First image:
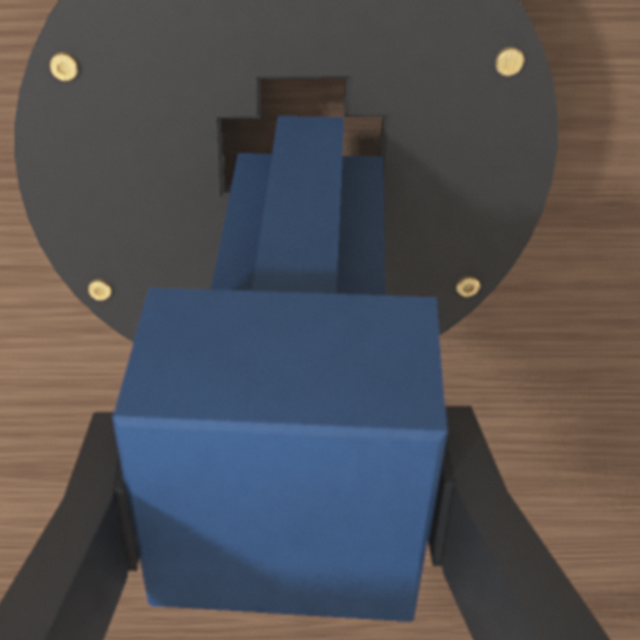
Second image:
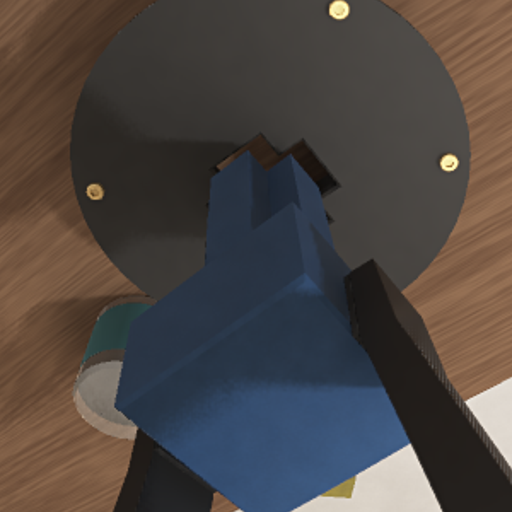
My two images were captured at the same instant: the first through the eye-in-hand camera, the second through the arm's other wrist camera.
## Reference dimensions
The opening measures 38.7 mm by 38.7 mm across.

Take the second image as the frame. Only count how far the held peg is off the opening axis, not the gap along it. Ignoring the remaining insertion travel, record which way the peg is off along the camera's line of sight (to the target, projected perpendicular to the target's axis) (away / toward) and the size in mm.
Toward, 1.0 mm
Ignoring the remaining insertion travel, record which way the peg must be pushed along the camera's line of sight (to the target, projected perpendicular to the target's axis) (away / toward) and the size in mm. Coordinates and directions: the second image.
Away, 1.0 mm
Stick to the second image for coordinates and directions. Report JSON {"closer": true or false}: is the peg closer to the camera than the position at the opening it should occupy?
{"closer": true}
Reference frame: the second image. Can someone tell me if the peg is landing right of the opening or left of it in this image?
It's landing left of it.
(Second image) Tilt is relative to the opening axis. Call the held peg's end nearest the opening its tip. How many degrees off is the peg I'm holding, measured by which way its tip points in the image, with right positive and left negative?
-4°
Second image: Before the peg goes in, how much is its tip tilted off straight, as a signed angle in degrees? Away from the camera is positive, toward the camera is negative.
+3°
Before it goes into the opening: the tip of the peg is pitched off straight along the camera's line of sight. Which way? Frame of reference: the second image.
Away from the lens
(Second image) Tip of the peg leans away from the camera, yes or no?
Yes
